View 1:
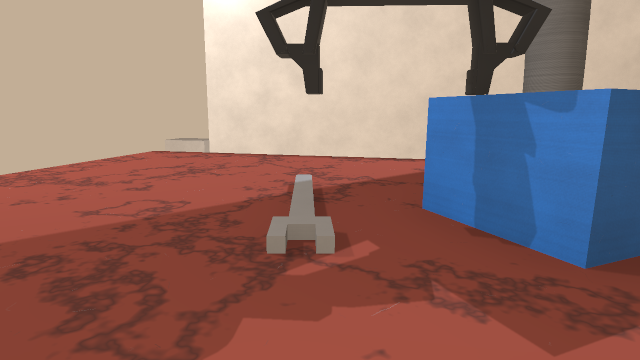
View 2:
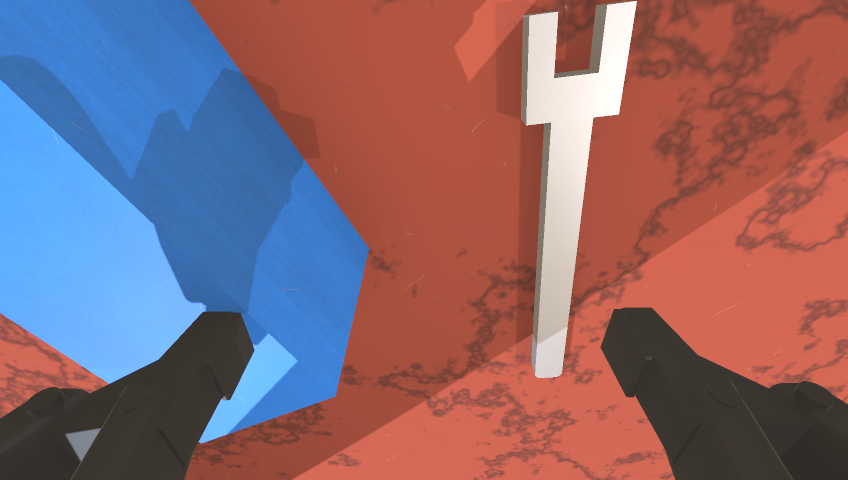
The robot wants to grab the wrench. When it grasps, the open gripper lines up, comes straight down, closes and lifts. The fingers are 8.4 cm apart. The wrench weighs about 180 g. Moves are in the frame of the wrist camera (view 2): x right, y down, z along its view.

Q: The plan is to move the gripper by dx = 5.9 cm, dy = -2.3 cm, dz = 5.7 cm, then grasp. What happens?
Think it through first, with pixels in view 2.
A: Open fingertips: [469, 237] and [684, 234]
Their height above the table: 1.4 cm
Way in: clear.
Between the pads: nothing. They close 0.6 cm short of it.
Answer: The fingers miss it, and close on air.

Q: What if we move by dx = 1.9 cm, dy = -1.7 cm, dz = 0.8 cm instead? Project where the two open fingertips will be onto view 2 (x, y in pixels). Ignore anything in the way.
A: [338, 256] and [665, 253]

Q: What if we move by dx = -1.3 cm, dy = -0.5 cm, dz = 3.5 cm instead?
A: [261, 289] and [514, 287]

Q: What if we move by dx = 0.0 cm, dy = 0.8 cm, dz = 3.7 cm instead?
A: [301, 328] and [551, 326]

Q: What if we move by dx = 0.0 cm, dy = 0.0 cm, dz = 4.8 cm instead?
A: [311, 298] and [541, 296]

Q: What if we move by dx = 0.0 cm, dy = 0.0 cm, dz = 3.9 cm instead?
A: [302, 303] and [549, 300]

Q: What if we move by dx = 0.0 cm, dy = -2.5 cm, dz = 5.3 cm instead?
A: [315, 230] and [536, 228]

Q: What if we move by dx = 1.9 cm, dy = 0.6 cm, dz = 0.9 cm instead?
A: [339, 345] and [662, 342]
